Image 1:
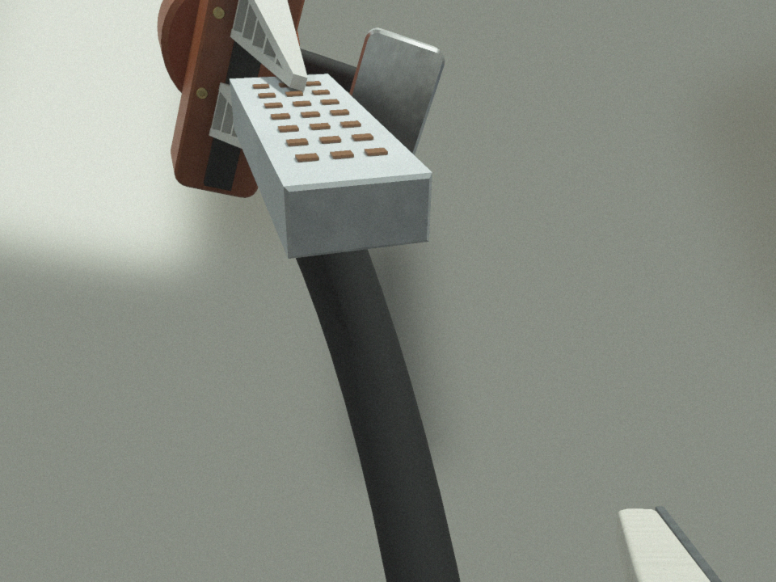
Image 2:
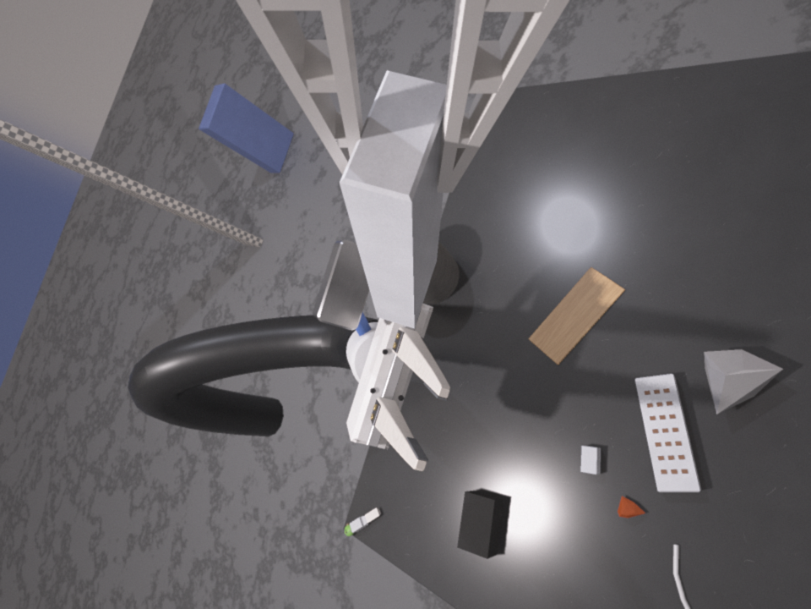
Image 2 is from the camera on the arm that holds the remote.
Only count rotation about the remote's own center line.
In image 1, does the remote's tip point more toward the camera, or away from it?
Toward
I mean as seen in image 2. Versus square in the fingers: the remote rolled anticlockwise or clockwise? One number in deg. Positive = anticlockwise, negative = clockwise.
-18
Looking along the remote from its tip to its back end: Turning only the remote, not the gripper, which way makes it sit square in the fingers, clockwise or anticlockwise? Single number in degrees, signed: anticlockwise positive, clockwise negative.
-18
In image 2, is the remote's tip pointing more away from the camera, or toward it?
Away
